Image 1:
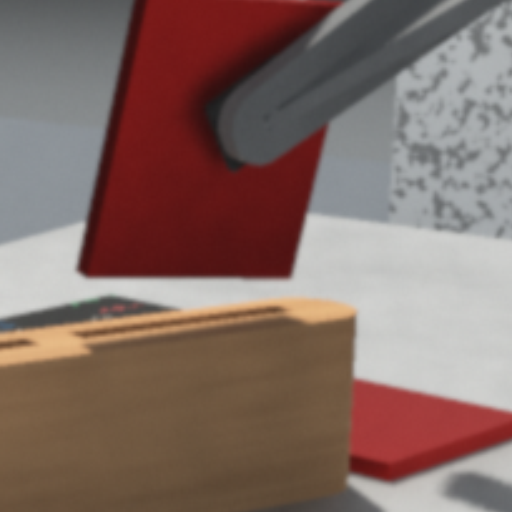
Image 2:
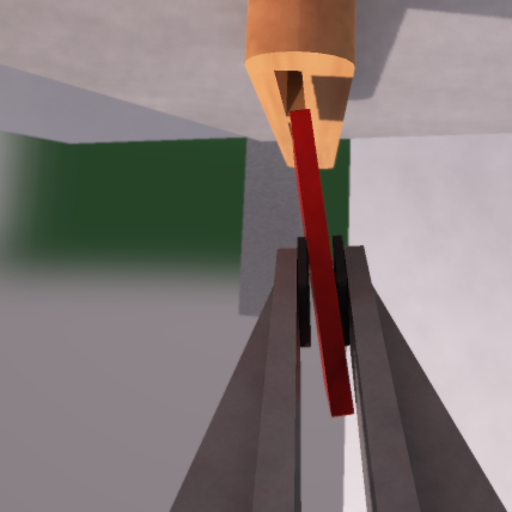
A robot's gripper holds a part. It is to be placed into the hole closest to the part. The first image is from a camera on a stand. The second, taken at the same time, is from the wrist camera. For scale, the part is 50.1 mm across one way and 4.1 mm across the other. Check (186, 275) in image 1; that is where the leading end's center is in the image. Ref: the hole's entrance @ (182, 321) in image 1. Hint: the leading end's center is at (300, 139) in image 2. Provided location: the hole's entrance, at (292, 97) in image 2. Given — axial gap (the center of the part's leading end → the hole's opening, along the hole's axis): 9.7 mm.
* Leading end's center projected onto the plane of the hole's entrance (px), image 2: (302, 98)

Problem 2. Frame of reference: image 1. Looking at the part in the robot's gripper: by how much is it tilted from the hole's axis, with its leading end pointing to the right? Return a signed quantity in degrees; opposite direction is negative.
-10

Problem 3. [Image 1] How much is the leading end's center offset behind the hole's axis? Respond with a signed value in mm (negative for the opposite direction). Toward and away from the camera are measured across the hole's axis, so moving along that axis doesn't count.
-2.5

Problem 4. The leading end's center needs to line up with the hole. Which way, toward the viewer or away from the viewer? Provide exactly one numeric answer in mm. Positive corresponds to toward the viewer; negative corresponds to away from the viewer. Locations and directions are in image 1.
-2.5

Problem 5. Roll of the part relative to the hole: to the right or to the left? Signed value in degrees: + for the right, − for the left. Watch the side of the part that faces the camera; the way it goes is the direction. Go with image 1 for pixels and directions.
-1

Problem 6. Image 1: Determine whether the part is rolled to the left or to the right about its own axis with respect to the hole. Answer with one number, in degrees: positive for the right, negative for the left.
-1
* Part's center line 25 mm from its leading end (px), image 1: (214, 153)
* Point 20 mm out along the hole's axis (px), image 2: (289, 183)
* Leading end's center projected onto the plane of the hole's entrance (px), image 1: (184, 324)
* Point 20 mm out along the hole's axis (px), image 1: (186, 221)
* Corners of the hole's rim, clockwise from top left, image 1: (67, 332), (275, 305), (292, 310), (84, 338)

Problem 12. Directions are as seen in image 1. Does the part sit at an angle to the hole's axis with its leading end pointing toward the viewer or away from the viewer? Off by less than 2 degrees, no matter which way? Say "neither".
Away

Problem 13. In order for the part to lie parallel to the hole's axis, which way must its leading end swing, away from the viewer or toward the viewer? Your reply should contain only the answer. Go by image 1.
Toward
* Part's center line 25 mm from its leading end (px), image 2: (316, 247)
